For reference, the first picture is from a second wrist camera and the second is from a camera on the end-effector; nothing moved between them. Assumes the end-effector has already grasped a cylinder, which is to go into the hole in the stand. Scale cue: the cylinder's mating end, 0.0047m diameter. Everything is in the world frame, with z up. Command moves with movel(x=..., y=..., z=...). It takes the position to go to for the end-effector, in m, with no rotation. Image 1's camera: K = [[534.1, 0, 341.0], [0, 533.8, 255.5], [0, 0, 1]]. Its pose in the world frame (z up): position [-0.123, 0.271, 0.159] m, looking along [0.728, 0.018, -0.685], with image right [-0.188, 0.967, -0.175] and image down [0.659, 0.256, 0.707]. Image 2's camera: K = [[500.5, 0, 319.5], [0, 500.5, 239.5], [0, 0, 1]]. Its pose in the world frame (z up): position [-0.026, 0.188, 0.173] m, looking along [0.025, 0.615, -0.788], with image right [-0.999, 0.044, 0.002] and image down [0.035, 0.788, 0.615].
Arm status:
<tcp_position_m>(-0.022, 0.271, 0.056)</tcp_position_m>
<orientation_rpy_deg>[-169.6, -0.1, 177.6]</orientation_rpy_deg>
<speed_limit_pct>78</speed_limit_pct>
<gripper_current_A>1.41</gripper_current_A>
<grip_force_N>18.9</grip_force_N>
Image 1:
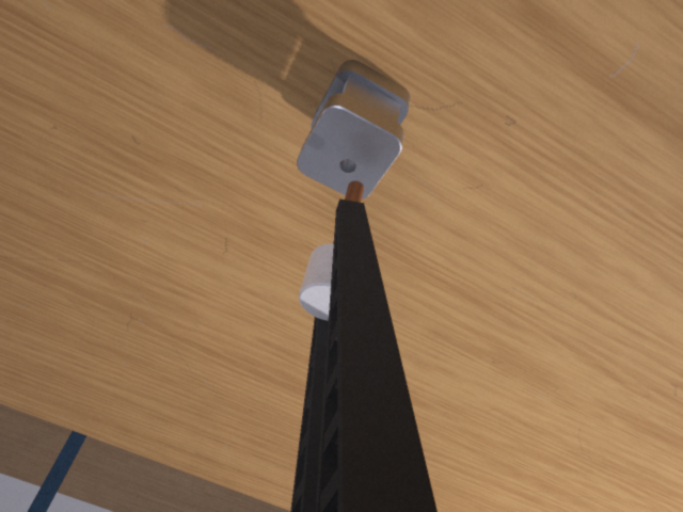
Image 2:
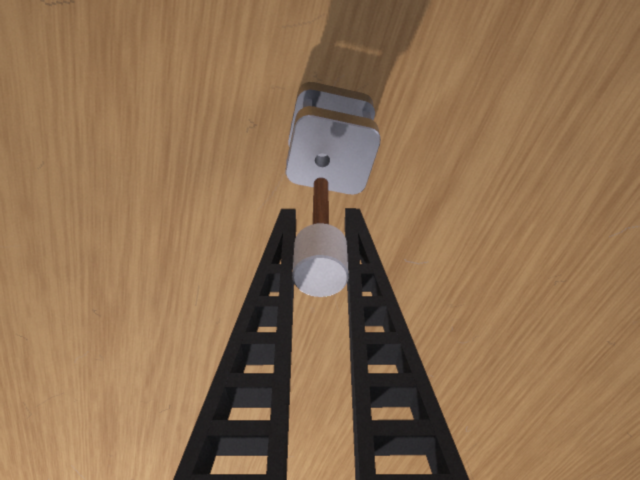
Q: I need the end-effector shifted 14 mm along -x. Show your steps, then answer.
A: Now at (-0.022, 0.271, 0.056)
Move by (-0.014, 0.000, 0.000)
x: -0.022 - 0.014 = -0.036
y: 0.271 + 0.000 = 0.271
z: 0.056 + 0.000 = 0.056
Answer: movel(x=-0.036, y=0.271, z=0.056)
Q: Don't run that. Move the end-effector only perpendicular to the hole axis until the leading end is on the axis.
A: movel(x=-0.023, y=0.267, z=0.056)
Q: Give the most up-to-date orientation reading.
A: [-169.6, -0.1, 177.6]
